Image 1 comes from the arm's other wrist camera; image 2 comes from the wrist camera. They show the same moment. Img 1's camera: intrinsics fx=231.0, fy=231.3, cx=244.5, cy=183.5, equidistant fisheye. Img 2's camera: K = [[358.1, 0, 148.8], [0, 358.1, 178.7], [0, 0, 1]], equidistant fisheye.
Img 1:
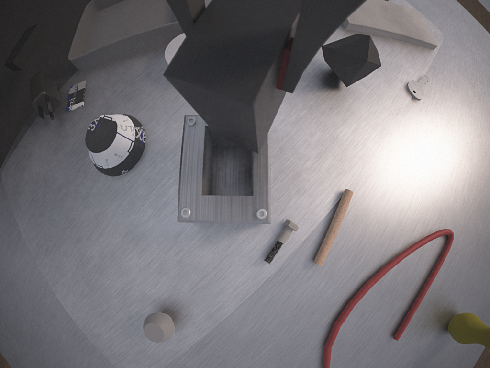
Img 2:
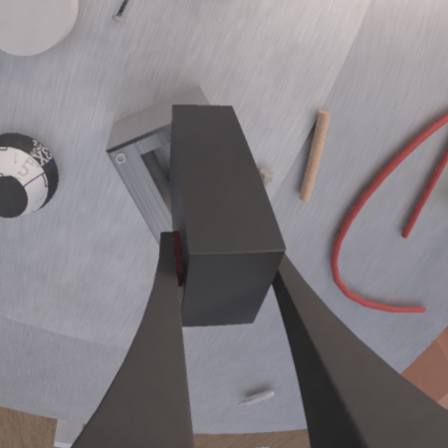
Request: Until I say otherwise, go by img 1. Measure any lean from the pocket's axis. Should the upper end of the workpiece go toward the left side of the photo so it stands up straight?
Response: No

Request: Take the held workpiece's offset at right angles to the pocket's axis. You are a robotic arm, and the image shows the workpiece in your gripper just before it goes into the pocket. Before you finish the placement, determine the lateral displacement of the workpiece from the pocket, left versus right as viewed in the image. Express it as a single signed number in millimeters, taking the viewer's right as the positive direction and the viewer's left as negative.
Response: +14.8 mm

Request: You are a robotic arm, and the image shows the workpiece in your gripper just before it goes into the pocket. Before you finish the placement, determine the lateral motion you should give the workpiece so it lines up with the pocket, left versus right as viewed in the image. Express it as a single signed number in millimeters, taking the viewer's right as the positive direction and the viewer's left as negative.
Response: -14.8 mm

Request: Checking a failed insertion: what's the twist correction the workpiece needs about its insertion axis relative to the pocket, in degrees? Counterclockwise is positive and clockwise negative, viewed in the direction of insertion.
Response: 24°

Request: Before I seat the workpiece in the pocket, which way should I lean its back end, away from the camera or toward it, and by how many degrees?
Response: Away from the camera, by 9 degrees.

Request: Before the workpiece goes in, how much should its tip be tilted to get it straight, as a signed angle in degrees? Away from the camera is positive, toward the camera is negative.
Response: -9°

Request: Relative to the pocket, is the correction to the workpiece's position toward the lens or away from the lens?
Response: Toward the lens

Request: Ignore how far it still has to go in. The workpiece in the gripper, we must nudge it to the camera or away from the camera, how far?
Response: To the camera, 20.3 mm.

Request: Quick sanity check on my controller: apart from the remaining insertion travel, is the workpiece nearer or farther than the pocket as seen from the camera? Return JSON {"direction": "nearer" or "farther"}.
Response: {"direction": "farther"}
